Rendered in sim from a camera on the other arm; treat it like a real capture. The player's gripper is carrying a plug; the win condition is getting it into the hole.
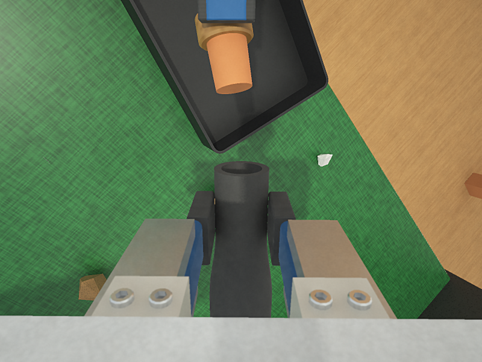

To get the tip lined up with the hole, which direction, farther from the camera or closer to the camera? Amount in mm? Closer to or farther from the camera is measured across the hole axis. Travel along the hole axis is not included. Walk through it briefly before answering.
Tip at [234, 88], hole at [241, 168]
Gap along the axis ≈ 31.5 mm
Pushed straight in, it lands at [234, 161]
Its miss has a component of 6.3 px farther from the camera
Scale that way ≈ 0.61 px/mm
Offset = 6.3 / 0.61 = 10.3 mm
So: 10.3 mm closer
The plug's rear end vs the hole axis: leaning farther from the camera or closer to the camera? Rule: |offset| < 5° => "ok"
Farther
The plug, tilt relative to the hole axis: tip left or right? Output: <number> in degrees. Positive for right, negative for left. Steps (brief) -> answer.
Tip at [234, 88]
20 mm back along its center line: [226, 40]
If it were straight, that would be at [234, 36]
The difference has a component of 8.3 px left
At about 2.46 px/mm, that's 8.3 / 2.46 = 3.4 mm
Its rear end leans asin(3.4 / 20) = 10° that way, so its tip points right
So: 10
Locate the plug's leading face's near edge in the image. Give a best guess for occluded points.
[233, 83]
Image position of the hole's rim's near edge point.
[241, 174]
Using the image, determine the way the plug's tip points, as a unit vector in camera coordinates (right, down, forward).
[0.17, 0.99, 0.03]
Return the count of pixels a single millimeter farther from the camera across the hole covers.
0.7
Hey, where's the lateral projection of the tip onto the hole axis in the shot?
[242, 89]
